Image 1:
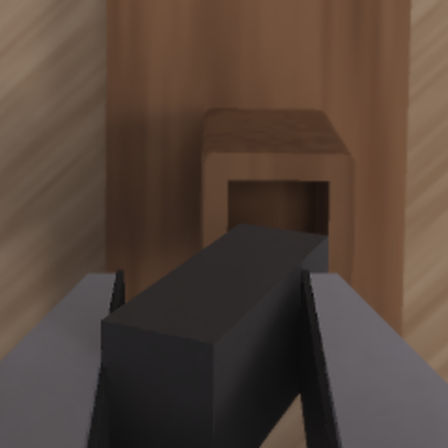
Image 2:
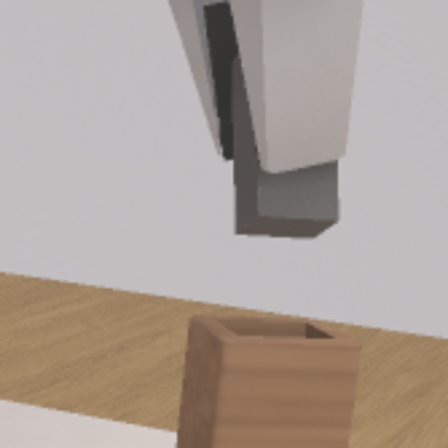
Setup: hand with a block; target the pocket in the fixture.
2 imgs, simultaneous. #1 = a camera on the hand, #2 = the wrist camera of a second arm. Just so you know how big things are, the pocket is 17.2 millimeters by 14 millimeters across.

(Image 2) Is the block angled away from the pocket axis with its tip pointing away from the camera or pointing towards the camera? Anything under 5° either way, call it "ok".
Towards
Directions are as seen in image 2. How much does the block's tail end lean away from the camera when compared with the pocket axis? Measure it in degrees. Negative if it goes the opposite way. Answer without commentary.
24
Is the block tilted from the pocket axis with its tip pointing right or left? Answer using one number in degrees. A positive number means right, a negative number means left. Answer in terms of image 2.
8
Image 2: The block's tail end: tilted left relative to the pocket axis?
Yes
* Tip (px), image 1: (283, 288)
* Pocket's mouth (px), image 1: (277, 241)
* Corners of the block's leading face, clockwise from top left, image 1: (240, 223), (328, 235), (327, 356), (239, 338)
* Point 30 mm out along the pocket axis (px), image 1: (298, 339)
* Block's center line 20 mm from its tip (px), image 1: (212, 357)
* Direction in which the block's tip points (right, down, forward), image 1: [0.42, -0.05, 0.91]
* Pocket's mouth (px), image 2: (273, 328)
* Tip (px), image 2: (286, 228)
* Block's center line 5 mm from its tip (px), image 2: (285, 199)
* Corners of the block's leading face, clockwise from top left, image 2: (235, 234), (258, 216), (339, 221), (313, 239)
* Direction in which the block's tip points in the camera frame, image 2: [-0.01, 0.99, -0.16]
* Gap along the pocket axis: 17.5 mm
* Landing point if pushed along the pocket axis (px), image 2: (274, 328)
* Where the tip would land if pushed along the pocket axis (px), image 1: (273, 238)
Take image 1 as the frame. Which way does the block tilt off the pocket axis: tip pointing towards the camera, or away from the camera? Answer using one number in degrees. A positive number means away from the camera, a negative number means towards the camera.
6
